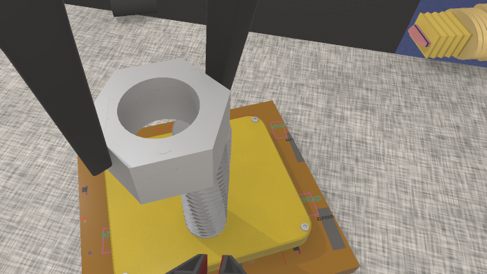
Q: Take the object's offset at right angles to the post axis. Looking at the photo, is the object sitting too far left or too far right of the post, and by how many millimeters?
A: Too far left, 13 mm
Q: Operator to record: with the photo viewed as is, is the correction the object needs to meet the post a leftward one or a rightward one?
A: Rightward
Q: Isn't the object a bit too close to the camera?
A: Yes
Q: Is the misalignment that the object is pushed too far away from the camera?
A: No
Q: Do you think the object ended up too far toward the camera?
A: Yes
